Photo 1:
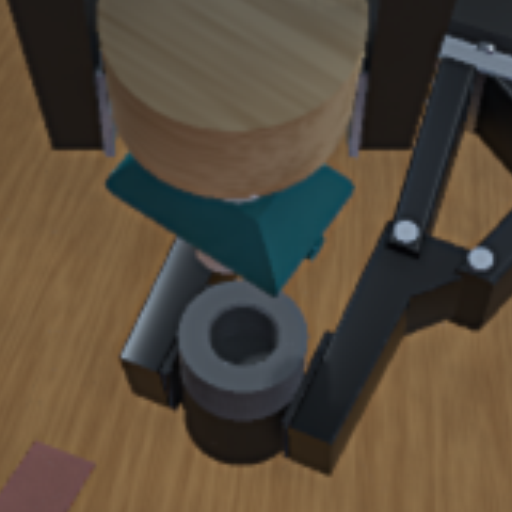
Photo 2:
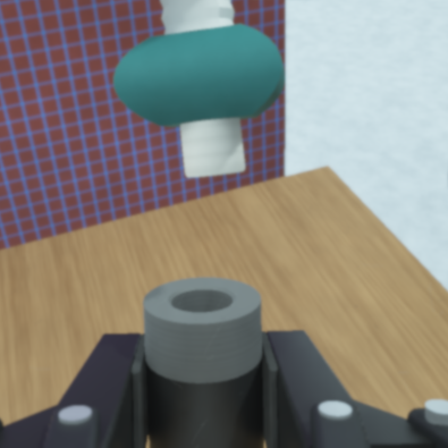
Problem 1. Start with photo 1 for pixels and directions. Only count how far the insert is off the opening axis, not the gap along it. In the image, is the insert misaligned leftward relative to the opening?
Yes

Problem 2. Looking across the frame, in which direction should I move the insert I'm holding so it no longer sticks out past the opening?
To the right.

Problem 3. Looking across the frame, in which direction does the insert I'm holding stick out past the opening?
To the left.

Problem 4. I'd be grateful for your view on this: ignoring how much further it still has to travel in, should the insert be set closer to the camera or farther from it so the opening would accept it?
closer

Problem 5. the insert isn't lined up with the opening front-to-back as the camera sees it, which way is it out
back, away from the camera

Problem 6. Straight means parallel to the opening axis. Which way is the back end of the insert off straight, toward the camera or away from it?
Toward the camera, by 9.7°.
